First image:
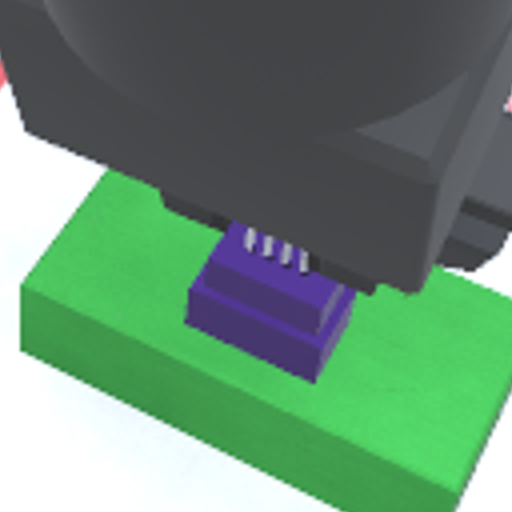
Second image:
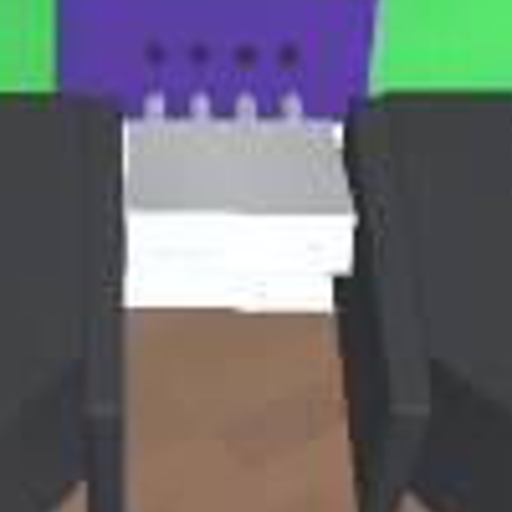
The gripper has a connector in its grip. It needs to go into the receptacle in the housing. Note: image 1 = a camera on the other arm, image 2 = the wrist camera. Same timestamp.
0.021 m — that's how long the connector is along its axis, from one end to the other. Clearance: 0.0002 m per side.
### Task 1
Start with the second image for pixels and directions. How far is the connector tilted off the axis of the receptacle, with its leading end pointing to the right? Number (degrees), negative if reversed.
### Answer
0
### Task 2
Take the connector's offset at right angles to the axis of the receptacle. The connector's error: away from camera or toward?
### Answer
Away from the camera.
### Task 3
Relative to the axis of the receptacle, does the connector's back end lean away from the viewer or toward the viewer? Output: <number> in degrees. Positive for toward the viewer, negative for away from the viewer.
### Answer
5
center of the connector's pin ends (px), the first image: x=275, y=257
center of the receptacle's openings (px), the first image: x=278, y=260
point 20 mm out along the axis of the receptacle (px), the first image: x=292, y=189
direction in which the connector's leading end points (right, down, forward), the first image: [-0.01, 0.75, 0.66]
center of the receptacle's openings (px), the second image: x=221, y=56
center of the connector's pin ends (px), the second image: x=222, y=102
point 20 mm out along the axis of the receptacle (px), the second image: x=238, y=198
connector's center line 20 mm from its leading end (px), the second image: x=237, y=234
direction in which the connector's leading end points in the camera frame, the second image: [0.02, -0.46, 0.89]
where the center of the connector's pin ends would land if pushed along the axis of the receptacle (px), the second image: x=220, y=81
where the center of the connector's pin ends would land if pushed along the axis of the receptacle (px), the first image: x=273, y=269
